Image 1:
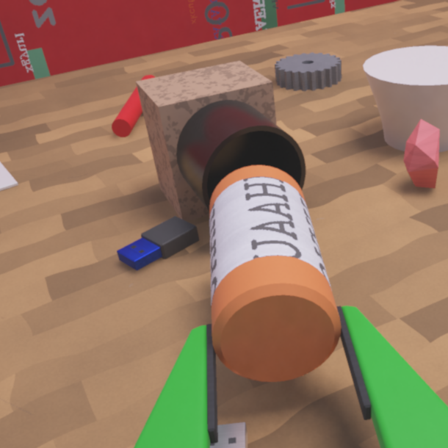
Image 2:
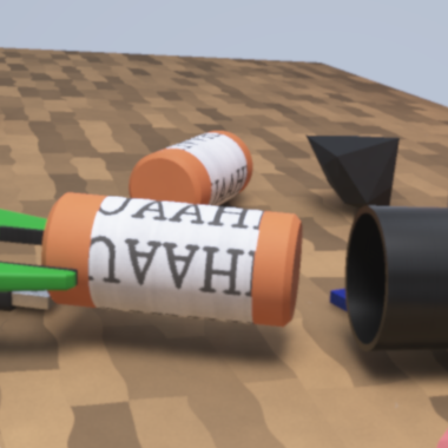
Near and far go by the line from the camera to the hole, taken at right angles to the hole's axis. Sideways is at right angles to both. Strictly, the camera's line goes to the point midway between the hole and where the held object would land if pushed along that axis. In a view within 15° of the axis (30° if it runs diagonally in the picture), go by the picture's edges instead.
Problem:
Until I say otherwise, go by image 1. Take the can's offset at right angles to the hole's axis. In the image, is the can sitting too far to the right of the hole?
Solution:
No
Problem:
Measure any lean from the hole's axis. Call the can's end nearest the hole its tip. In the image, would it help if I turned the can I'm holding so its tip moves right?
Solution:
No
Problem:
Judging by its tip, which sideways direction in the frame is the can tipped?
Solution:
Right
